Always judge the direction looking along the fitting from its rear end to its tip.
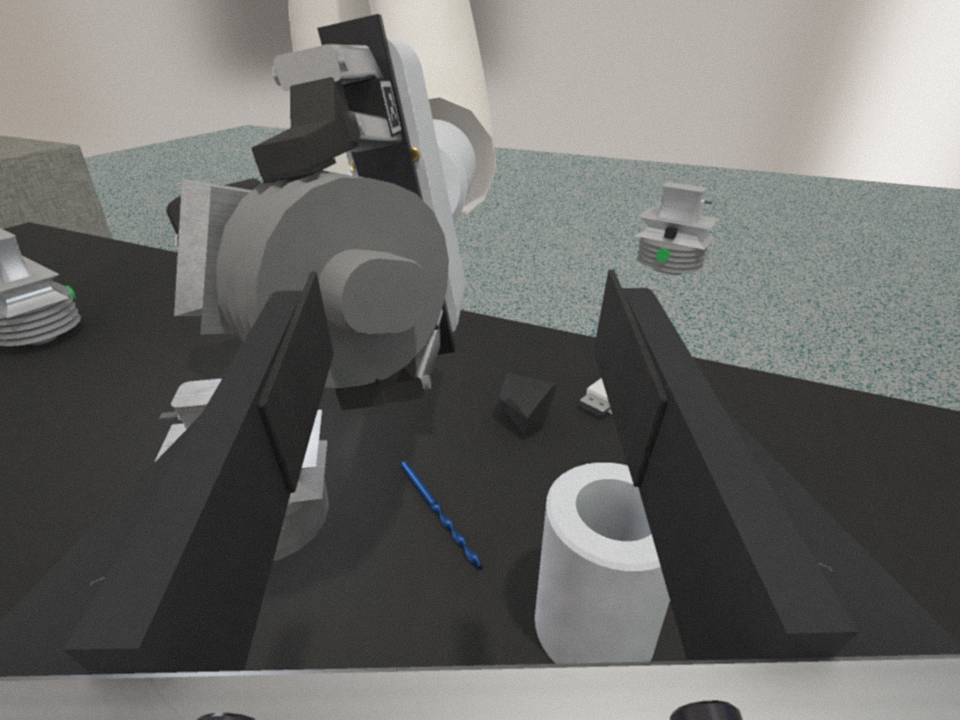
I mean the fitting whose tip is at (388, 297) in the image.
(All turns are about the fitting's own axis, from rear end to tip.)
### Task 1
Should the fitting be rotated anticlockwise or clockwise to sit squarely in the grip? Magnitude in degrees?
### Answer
Clockwise, 23.4 degrees
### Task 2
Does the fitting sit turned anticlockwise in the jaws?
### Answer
Yes
